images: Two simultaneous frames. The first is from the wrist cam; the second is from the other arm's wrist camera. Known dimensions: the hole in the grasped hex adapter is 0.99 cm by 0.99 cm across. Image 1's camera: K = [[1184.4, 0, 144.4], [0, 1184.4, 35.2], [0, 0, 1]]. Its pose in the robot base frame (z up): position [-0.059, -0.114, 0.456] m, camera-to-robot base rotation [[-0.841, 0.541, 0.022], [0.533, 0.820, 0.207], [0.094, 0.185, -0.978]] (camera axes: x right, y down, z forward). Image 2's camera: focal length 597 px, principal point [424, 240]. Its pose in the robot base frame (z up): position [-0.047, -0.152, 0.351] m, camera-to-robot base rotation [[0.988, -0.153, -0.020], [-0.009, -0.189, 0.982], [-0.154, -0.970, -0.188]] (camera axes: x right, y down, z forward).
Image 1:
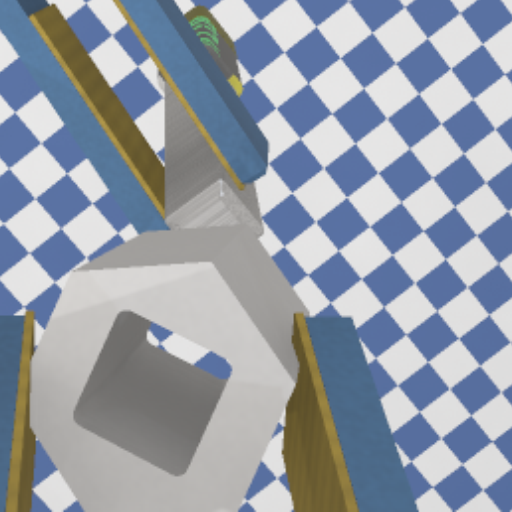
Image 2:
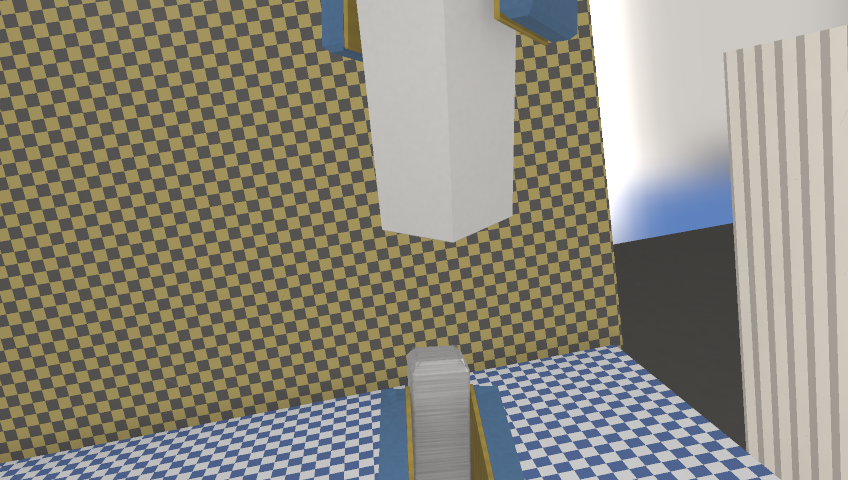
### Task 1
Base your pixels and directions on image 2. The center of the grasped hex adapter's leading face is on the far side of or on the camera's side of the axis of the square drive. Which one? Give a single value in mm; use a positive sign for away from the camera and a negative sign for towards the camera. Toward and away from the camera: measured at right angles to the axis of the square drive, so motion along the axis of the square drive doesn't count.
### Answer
-2.0
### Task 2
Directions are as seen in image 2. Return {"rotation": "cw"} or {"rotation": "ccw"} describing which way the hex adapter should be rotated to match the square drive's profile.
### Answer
{"rotation": "cw"}
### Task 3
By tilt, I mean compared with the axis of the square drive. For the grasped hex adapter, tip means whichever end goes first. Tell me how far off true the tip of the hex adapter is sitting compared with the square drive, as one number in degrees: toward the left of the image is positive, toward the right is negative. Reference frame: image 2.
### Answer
-2°
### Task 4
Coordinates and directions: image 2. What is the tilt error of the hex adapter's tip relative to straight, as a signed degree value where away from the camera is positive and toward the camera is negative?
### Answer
+21°
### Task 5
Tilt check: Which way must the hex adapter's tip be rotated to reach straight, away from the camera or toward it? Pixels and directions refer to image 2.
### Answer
The tip must be rotated 21° toward the camera.
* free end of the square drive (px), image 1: [215, 231]
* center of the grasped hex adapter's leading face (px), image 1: [204, 319]
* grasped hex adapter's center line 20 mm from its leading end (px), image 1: [178, 355]
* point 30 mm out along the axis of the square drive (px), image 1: [227, 352]
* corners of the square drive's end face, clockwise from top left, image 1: [172, 226], [221, 191], [258, 236], [209, 270]
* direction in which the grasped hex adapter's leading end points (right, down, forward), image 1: [0.17, 0.07, 0.98]
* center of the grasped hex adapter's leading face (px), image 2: [442, 206]
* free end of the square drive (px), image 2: [437, 353]
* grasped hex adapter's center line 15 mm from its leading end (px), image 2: [438, 114]
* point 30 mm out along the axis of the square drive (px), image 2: [433, 172]
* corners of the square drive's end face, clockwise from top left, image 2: [411, 346], [456, 343], [464, 360], [416, 363]
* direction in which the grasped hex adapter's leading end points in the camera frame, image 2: [0.06, 0.85, 0.52]
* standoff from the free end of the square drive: 24.9 mm
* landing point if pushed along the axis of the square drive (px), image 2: [445, 357]
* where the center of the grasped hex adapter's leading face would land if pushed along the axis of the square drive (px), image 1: [198, 223]
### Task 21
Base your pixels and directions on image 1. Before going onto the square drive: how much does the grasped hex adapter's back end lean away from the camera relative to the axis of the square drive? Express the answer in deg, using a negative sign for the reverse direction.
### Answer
-20
